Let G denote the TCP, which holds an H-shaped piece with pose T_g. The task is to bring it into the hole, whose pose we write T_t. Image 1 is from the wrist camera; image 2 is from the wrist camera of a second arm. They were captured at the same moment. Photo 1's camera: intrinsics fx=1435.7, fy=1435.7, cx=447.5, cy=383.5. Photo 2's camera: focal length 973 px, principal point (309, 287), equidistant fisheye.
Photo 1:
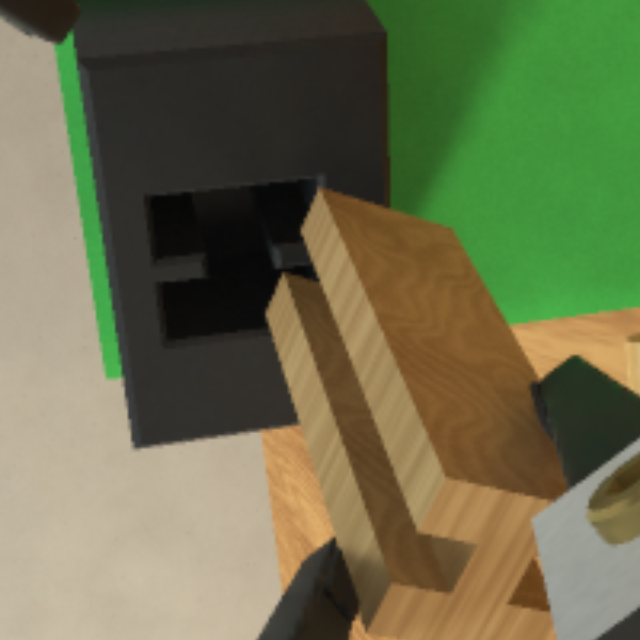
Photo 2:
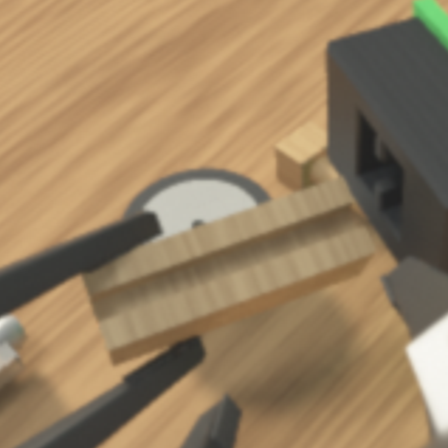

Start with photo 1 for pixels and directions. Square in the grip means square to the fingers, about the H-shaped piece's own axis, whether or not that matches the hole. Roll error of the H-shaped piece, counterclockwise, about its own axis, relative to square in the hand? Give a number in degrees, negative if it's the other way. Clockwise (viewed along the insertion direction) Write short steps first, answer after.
Across its tip, its midline runs from (292, 252) to (423, 289)
Square in the fingers, that would run from (315, 222) to (400, 316)
So it's rolled about 31° counterclockwise
=> 31
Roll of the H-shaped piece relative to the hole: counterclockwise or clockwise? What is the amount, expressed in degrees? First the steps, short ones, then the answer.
Across its tip, its midline runs from (292, 252) to (423, 289)
Matched to the hole, that would run from (287, 279) to (429, 262)
So it's rolled about 25° clockwise
=> Clockwise, 25 degrees
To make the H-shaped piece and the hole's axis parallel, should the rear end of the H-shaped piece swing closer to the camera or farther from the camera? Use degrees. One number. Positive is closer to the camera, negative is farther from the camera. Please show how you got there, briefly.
If it were straight, the H-shaped piece would be seen about 31° from end-on
It's seen about 31° from end-on
Its rear end leans 31 - 31 = 0°
=> 0
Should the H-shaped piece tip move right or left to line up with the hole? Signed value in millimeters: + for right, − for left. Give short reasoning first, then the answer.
Tip at (359, 271), hole at (241, 263)
Gap along the axis ≈ 6.6 mm
Pushed straight in, it lands at (348, 247)
Its miss has a component of 105.8 px right
Scale that way ≈ 7.57 px/mm
Offset = 105.8 / 7.57 = 14.0 mm
=> -14.0
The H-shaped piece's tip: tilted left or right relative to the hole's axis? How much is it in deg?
0 degrees
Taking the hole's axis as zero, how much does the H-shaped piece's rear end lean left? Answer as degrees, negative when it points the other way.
0
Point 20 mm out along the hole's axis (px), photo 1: (265, 341)
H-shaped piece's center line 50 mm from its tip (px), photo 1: (460, 501)
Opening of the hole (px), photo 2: (377, 173)
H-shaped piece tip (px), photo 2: (351, 227)
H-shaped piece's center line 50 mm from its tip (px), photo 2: (145, 301)
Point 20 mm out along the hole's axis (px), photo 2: (294, 201)
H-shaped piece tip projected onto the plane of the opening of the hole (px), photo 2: (376, 218)
